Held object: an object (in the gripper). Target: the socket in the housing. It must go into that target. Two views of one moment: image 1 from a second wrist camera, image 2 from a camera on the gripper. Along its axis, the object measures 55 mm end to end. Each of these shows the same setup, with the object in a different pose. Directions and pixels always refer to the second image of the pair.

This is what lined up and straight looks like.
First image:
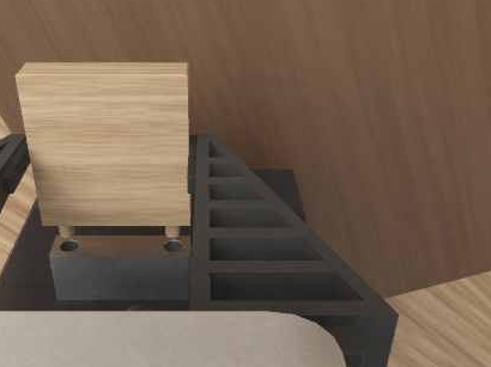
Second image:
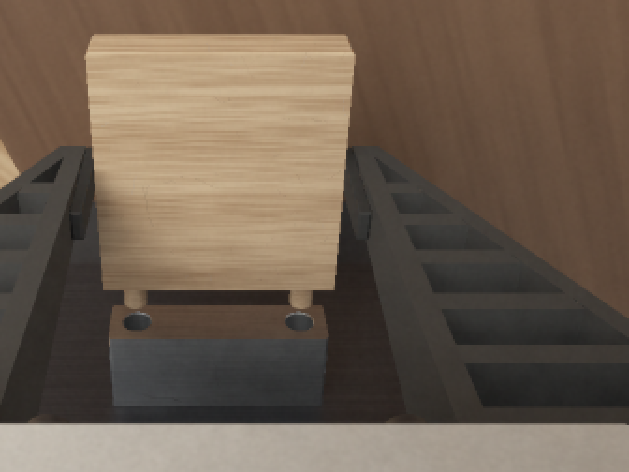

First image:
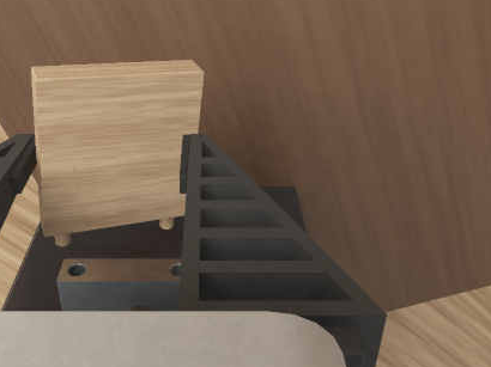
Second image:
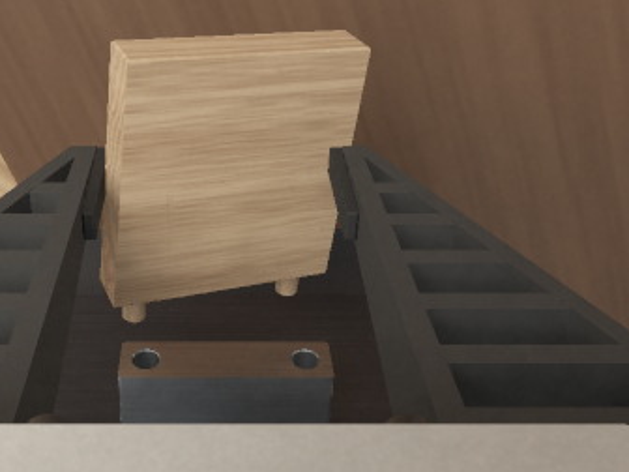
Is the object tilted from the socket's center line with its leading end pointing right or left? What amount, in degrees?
Left, 6°
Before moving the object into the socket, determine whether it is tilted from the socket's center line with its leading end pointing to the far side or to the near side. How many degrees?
0°
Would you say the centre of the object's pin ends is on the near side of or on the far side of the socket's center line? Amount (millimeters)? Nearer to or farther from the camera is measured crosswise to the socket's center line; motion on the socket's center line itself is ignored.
Far side, 1.1 mm
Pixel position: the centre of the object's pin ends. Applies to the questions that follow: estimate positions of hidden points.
(212, 303)
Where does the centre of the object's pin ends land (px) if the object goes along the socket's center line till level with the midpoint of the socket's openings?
(212, 355)

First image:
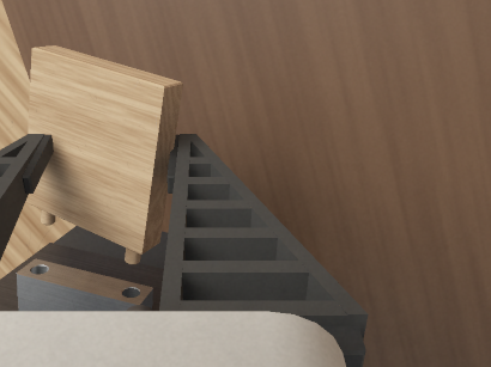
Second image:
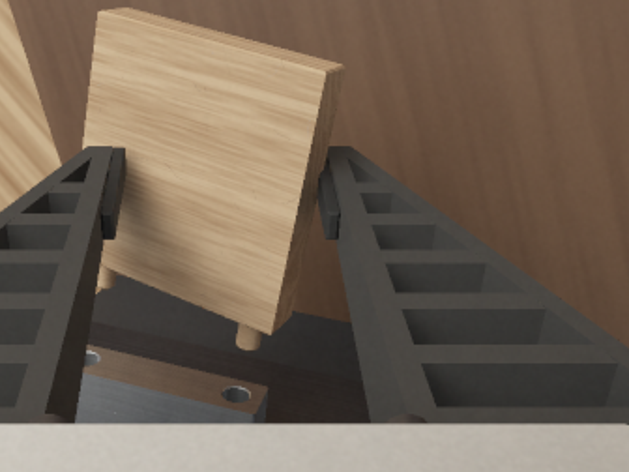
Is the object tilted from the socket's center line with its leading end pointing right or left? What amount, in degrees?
Left, 5°
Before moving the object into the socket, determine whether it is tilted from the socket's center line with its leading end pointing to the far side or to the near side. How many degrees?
Far side, 2°
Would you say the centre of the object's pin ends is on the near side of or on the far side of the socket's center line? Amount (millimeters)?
Near side, 3.2 mm
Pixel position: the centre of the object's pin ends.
(172, 314)
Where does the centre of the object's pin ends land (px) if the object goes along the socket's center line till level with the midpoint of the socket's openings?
(168, 384)

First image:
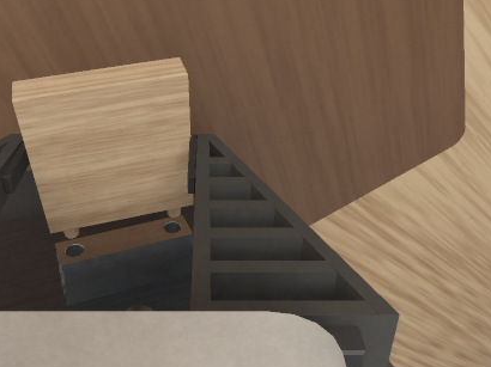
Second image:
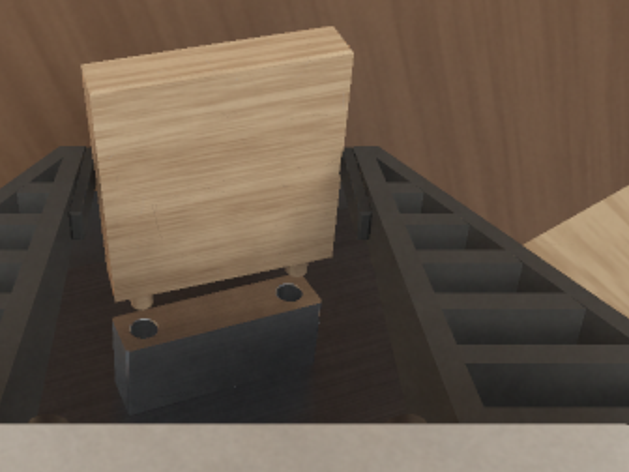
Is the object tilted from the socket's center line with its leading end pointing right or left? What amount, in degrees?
Right, 2°
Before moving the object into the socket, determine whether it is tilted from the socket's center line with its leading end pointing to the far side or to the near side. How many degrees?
Far side, 7°
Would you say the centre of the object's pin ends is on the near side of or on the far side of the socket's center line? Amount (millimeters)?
Near side, 0.2 mm
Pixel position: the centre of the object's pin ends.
(220, 287)
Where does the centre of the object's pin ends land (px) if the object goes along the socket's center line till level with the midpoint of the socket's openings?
(219, 310)

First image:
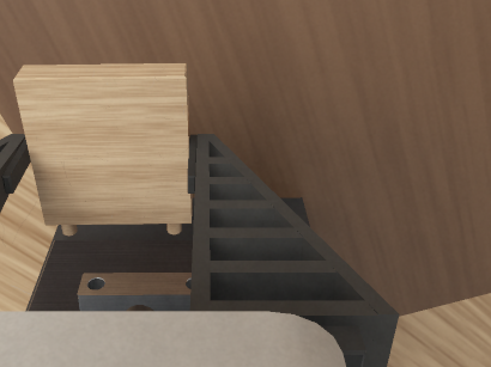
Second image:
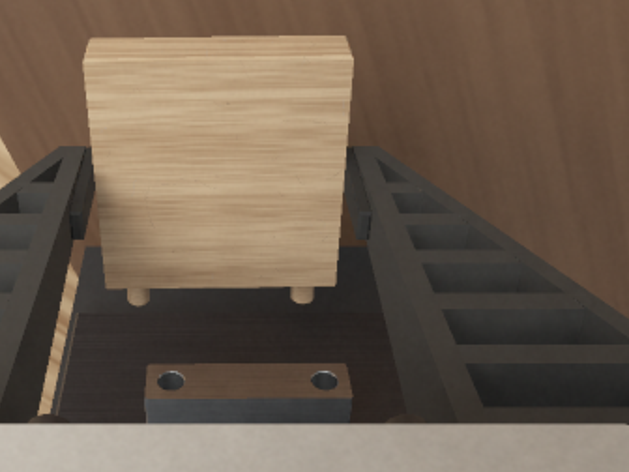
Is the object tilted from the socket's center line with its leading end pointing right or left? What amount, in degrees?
Right, 1°
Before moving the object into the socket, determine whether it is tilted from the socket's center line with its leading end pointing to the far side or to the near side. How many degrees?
Far side, 3°
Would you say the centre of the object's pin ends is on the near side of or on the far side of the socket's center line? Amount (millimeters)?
Near side, 0.3 mm
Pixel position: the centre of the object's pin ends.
(220, 299)
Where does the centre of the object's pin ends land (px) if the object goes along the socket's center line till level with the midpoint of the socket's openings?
(219, 380)

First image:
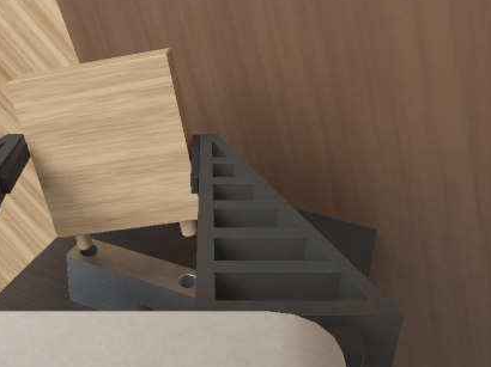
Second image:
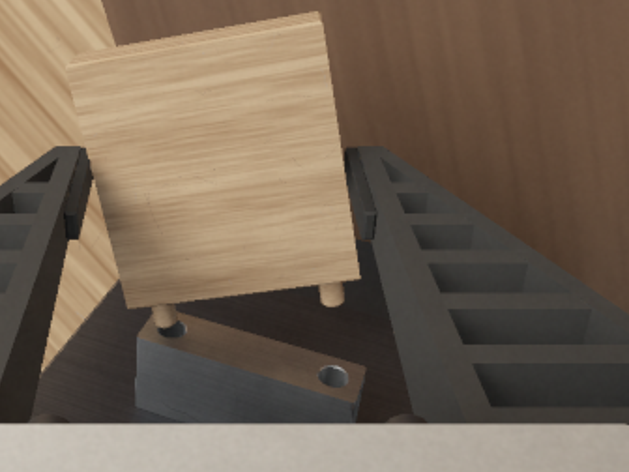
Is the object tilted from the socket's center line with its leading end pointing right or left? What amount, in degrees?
Right, 15°
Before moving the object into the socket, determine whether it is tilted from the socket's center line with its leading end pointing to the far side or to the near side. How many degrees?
Near side, 7°
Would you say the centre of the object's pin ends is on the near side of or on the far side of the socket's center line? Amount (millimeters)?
Far side, 4.8 mm
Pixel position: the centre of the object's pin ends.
(249, 313)
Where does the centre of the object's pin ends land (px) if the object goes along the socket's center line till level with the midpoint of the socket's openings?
(246, 335)
